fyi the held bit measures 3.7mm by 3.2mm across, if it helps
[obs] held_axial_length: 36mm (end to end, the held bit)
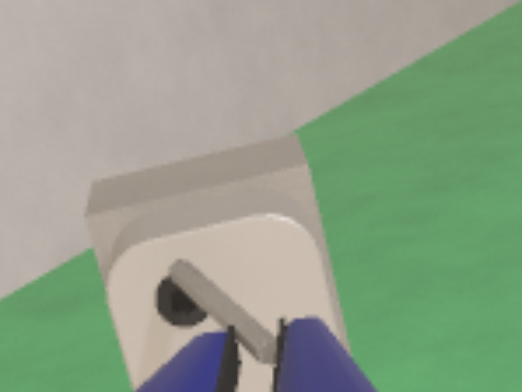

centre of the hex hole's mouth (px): [184, 301]
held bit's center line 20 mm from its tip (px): [227, 313]
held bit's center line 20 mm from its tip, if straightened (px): [180, 315]
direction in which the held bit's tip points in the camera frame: [-0.41, -0.33, 0.85]
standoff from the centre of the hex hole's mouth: 0.6 mm

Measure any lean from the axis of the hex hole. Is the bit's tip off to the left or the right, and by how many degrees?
The left, 18°

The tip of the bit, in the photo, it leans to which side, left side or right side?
left
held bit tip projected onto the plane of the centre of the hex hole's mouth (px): [179, 269]

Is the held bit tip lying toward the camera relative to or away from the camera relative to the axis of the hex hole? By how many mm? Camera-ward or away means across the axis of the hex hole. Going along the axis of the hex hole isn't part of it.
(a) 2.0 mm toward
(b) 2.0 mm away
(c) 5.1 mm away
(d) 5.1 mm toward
d

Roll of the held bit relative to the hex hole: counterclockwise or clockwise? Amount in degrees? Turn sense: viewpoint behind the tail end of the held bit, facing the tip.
Unclear from this view: probably between 8° clockwise and 27° counterclockwise. A closer look or another angle would help.
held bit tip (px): [179, 270]
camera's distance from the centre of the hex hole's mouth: 20.4 cm
